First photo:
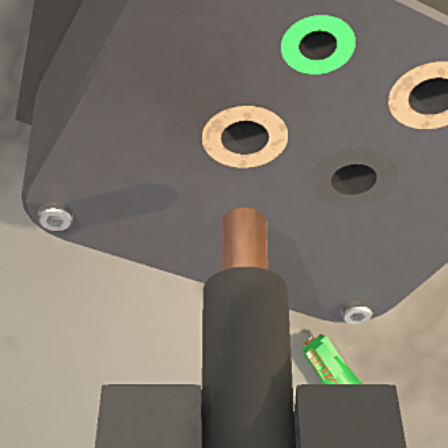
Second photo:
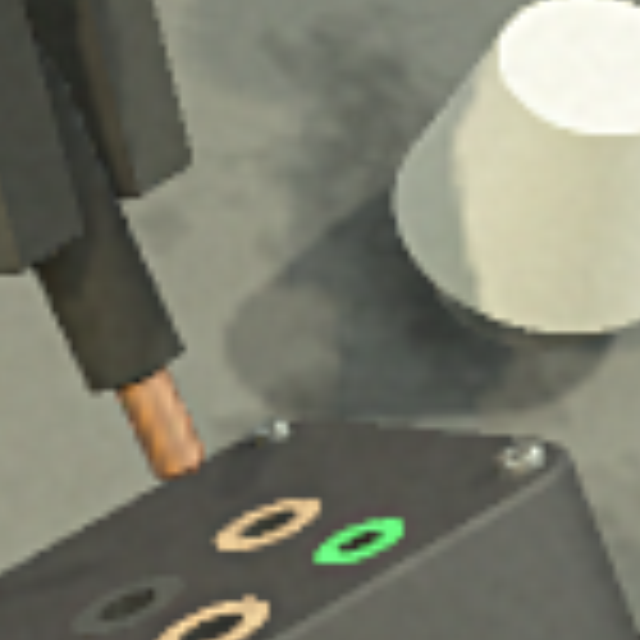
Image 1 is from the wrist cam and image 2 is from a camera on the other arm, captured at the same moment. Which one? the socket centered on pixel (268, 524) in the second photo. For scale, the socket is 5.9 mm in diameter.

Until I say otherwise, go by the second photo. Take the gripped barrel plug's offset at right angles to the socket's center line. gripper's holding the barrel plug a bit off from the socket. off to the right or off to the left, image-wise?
to the left
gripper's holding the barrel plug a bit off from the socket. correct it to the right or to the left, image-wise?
to the right
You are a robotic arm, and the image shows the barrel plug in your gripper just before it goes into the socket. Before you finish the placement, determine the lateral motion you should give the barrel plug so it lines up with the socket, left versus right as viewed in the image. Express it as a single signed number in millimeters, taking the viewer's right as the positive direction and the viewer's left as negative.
+5.4 mm
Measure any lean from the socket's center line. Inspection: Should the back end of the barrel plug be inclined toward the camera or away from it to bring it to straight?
The back end should be inclined 2° toward the camera.
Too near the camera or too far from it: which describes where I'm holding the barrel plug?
Too far from it.
